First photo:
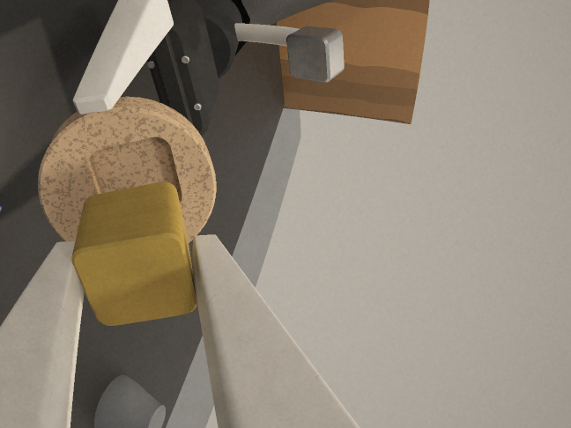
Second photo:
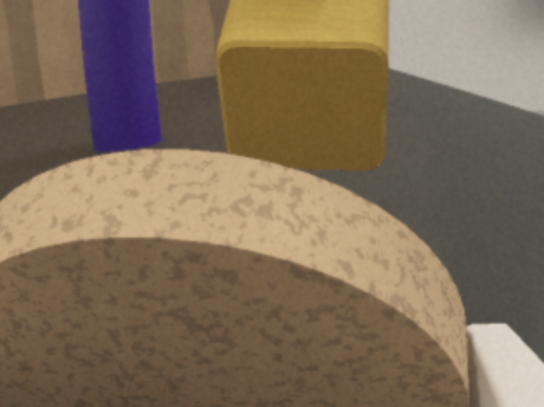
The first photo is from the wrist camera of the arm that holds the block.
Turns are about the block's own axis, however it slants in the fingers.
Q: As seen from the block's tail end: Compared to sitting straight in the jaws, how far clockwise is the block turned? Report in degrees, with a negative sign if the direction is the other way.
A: -9.8
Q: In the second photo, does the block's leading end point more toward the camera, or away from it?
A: toward
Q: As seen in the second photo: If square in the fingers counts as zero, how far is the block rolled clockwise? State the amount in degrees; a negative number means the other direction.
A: 9.8
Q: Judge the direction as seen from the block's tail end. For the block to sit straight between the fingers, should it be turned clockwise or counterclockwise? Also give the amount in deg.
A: clockwise, 9.8°
